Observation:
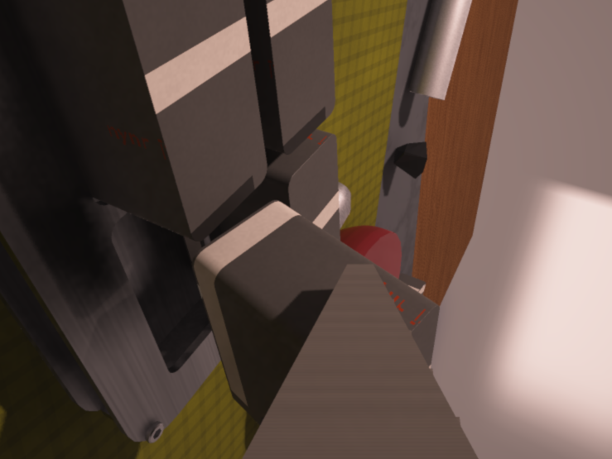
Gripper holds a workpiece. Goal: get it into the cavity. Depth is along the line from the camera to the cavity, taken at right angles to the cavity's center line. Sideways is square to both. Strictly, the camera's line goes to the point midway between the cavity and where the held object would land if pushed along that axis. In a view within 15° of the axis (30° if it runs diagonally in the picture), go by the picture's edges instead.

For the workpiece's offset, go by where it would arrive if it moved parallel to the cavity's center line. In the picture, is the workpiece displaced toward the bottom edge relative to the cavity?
No
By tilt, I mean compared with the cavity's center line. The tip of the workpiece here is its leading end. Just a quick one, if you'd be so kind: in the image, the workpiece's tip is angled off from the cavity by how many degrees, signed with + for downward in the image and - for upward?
-12°
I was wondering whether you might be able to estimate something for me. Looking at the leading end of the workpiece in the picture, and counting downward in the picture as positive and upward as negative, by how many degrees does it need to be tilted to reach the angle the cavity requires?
+12°
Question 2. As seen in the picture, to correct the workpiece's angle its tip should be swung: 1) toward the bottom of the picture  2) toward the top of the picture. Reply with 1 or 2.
1
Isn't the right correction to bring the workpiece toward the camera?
No
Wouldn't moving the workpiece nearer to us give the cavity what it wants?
No
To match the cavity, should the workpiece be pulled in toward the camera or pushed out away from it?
Pushed out
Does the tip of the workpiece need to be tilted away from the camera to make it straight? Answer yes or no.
no
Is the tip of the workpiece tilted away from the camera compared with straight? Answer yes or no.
yes
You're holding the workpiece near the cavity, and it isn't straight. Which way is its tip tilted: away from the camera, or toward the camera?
away
